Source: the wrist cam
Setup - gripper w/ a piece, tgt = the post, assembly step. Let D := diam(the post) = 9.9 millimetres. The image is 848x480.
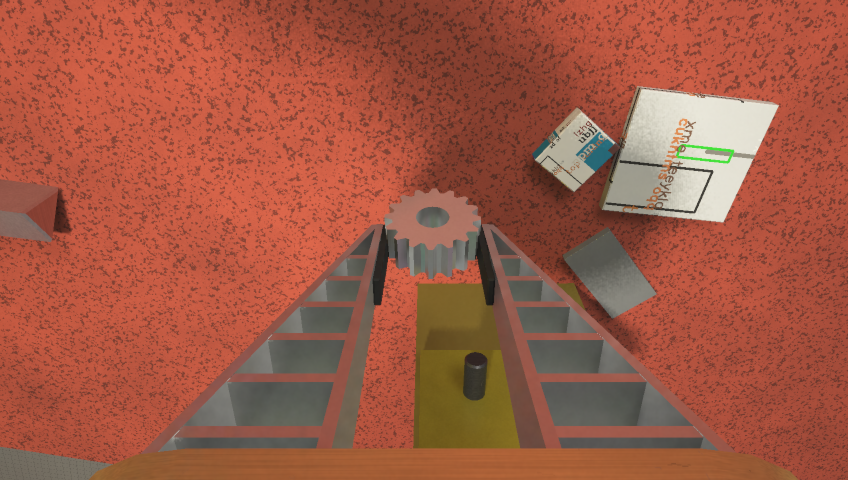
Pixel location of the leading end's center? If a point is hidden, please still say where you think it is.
(432, 245)

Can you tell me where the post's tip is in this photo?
(476, 358)

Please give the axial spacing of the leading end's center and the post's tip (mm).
66.6

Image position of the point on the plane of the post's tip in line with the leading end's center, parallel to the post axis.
(432, 387)

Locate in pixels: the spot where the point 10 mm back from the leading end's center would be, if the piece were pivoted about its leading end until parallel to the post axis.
(432, 219)

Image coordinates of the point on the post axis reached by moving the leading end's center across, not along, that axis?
(484, 222)

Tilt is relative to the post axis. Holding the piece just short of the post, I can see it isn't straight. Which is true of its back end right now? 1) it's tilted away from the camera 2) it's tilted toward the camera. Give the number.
2

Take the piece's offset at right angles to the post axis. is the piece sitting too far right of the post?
no

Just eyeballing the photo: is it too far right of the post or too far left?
It's too far left.

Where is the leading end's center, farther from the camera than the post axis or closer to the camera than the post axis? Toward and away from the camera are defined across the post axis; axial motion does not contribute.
Closer

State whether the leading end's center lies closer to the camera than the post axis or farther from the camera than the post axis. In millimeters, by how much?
17.3 mm closer
